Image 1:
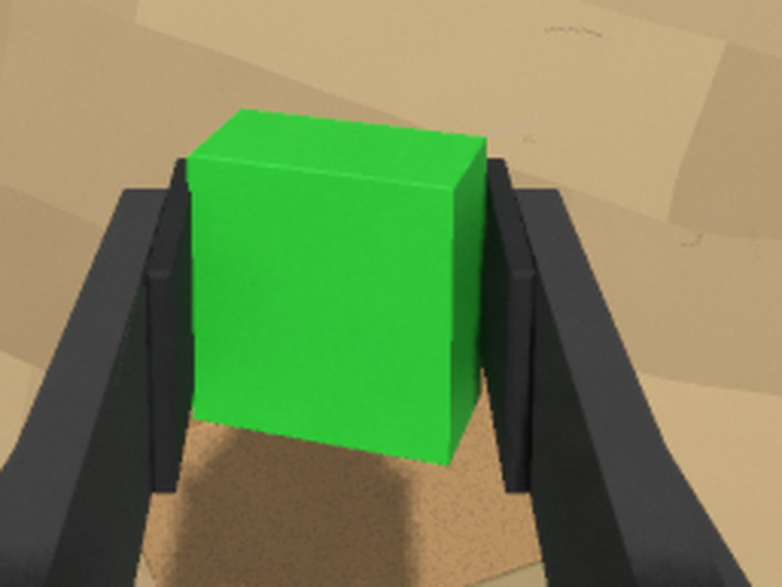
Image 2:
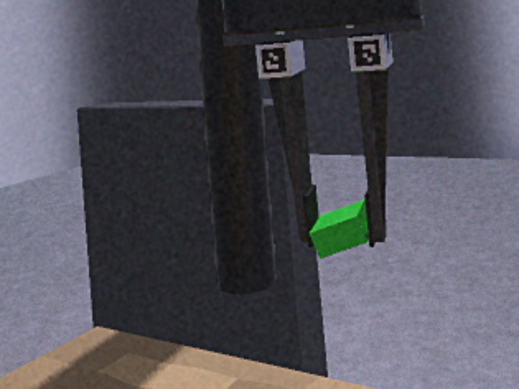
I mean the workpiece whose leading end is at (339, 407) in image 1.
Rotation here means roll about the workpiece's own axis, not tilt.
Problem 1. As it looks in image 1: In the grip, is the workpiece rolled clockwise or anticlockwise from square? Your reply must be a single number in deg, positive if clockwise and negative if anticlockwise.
18

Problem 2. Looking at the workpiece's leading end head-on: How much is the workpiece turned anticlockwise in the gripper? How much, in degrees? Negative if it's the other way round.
18
